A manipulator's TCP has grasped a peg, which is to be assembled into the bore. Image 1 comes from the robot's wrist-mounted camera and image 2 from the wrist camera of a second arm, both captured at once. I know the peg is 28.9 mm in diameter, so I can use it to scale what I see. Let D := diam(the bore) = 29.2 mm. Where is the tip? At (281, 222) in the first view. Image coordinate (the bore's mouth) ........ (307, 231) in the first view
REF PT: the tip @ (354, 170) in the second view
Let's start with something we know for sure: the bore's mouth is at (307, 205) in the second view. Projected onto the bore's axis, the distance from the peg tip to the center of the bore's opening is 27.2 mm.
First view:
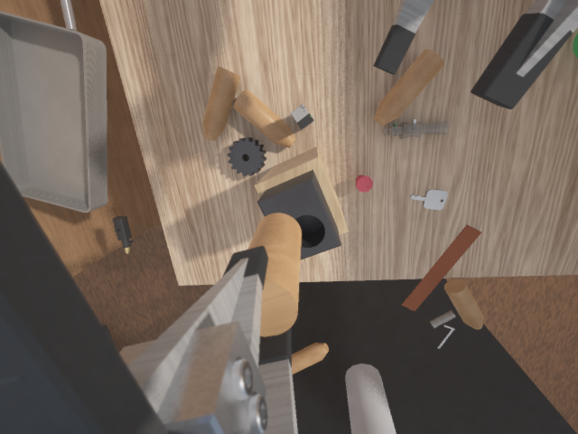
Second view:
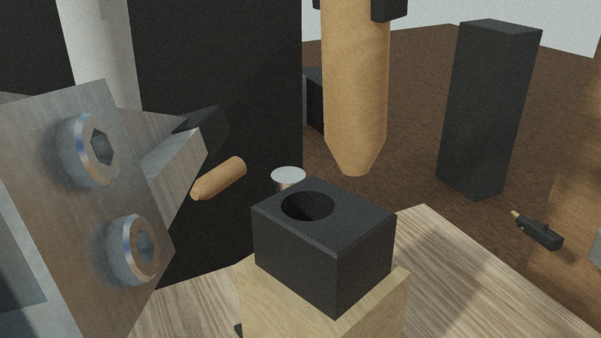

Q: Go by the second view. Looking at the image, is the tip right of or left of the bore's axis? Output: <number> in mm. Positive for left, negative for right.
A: -23.6
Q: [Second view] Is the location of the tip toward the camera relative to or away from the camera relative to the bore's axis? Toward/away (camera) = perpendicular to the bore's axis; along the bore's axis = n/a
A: Toward
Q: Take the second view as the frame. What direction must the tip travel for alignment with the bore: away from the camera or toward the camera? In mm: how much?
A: Away, 8.5 mm
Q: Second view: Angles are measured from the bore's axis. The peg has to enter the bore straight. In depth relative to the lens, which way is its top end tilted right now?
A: Away from the lens
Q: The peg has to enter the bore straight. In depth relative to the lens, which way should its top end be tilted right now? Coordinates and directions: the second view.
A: Toward the lens
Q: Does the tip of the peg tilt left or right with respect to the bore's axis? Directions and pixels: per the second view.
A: Right
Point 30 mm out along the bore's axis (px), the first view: (306, 248)
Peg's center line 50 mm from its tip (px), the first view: (272, 261)
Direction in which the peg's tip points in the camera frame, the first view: [0.07, -0.39, 0.92]
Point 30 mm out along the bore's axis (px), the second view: (307, 155)
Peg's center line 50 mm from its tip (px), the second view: (355, 67)
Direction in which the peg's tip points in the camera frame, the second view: [0.05, 0.89, 0.46]
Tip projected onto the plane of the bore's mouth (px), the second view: (352, 215)
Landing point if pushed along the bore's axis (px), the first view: (285, 210)
